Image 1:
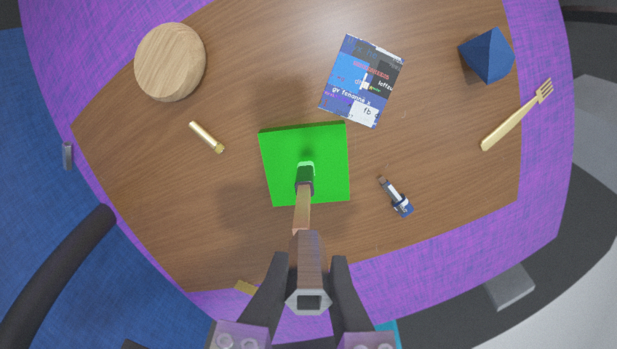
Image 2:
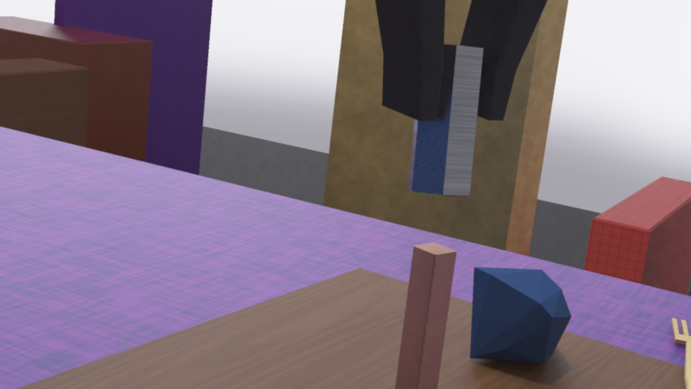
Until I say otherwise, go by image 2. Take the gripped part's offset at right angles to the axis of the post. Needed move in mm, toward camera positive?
8 mm

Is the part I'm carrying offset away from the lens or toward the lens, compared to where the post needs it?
It's offset away from the lens.

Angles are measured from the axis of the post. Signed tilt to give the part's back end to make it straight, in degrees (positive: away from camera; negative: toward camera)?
-8°

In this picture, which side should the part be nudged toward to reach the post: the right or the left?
It should be nudged toward the right.

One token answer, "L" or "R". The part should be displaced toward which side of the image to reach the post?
R

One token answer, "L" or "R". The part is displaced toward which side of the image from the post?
L

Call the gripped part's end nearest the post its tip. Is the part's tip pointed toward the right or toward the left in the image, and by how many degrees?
Toward the right, 2°

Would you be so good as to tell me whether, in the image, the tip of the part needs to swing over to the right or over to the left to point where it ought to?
It needs to swing 2° over to the left.

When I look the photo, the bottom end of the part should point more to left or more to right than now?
left
